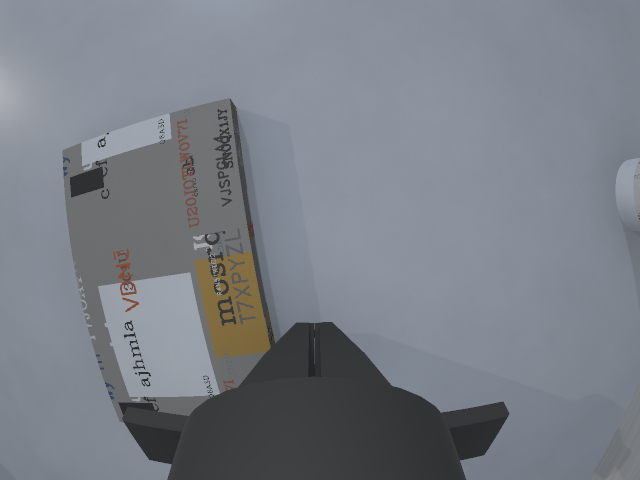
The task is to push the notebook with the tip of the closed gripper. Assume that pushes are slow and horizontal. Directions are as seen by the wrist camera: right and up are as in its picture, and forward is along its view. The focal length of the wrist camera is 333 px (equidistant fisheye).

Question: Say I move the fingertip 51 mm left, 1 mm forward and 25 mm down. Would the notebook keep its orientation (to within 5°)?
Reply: No
